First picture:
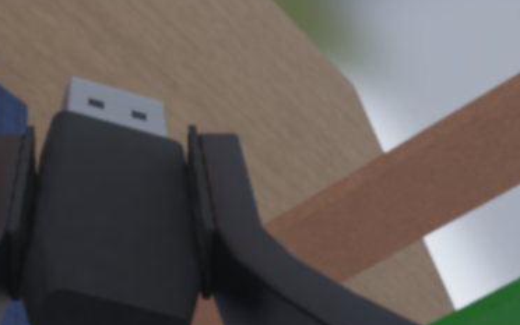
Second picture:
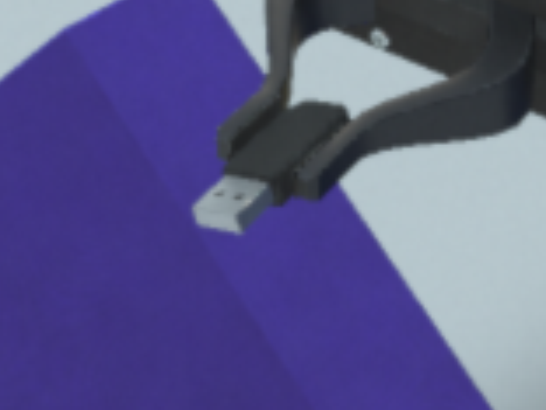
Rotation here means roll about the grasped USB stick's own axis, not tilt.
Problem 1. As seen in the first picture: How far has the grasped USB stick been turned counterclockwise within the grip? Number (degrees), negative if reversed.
-18
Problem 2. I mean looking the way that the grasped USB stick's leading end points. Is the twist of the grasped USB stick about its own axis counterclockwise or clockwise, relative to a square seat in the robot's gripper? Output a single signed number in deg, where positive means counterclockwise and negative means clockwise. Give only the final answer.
-18
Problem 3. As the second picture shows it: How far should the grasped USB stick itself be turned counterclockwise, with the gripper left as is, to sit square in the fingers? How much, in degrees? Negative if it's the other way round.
-18
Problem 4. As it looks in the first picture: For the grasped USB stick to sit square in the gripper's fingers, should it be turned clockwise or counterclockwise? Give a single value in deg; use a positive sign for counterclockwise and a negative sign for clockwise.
18
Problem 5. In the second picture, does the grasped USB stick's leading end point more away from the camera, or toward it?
Toward
